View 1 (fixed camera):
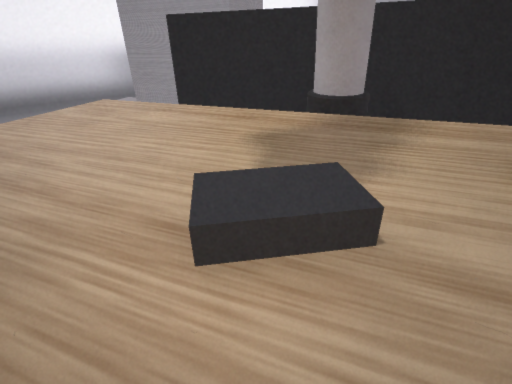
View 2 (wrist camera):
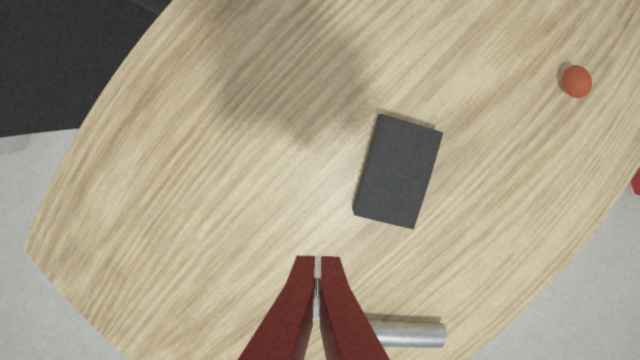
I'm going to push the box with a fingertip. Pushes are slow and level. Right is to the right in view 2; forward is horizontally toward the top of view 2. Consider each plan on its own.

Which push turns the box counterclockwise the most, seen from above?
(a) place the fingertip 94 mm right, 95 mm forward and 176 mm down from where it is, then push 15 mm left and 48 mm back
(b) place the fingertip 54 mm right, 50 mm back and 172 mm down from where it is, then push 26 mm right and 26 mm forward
(b)

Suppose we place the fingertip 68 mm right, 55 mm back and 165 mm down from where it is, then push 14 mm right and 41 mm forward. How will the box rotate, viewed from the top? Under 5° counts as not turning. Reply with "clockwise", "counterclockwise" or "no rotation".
counterclockwise

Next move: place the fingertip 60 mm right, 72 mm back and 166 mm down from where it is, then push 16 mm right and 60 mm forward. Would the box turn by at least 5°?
Yes.

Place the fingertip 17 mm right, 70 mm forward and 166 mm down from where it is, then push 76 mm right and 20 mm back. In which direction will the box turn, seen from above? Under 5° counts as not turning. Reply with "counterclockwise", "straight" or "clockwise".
clockwise

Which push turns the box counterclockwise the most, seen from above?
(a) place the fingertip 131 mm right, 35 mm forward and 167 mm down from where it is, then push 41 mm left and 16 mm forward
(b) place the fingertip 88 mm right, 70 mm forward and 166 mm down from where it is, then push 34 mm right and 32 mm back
(a)

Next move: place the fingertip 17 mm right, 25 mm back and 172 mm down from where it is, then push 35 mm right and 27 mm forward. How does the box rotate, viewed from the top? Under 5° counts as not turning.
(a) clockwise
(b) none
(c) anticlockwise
c

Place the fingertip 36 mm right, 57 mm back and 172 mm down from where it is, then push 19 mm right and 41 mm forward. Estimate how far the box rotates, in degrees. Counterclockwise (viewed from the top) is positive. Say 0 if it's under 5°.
0
